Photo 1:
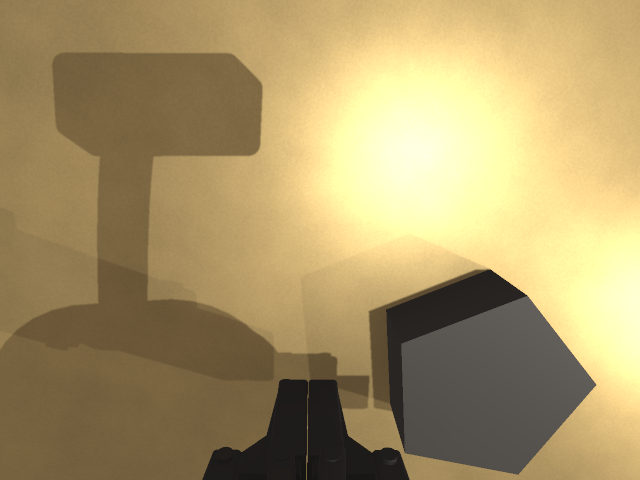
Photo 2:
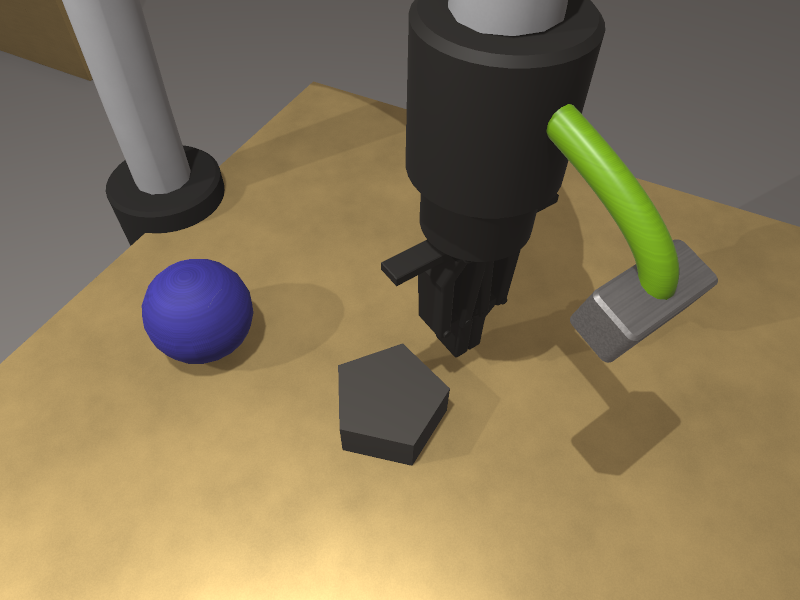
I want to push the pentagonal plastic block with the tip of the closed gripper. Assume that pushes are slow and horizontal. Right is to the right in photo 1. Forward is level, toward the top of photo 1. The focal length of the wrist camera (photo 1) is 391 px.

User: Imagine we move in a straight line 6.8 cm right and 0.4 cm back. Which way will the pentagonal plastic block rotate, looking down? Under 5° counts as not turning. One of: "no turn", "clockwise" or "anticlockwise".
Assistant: anticlockwise

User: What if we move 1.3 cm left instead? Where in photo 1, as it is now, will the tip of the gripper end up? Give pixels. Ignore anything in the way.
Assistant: (272, 405)

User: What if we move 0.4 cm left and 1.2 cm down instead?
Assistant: (299, 384)

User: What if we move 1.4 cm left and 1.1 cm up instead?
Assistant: (265, 427)
